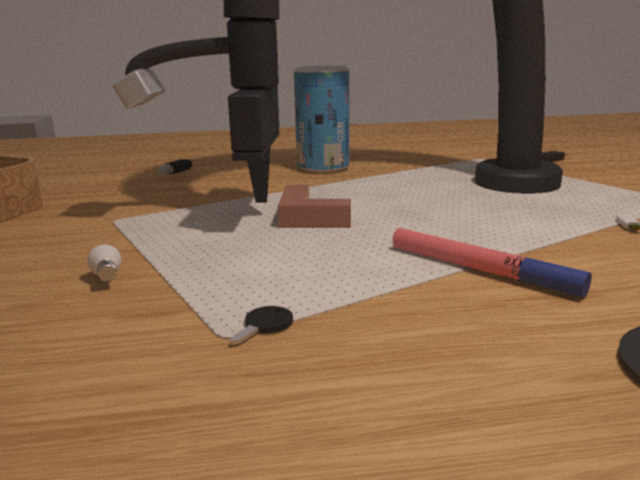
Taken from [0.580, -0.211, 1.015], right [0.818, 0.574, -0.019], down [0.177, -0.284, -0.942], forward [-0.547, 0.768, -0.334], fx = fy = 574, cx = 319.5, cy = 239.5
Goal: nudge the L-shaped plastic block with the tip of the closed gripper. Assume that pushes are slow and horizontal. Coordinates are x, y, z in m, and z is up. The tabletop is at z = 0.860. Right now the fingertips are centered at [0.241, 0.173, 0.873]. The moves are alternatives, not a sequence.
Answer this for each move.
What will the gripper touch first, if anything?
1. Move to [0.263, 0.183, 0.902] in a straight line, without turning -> Nothing
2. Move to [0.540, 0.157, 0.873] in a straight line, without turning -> The L-shaped plastic block
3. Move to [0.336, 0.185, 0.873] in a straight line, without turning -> The L-shaped plastic block
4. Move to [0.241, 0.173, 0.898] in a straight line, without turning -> Nothing
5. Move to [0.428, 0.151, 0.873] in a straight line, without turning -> The L-shaped plastic block
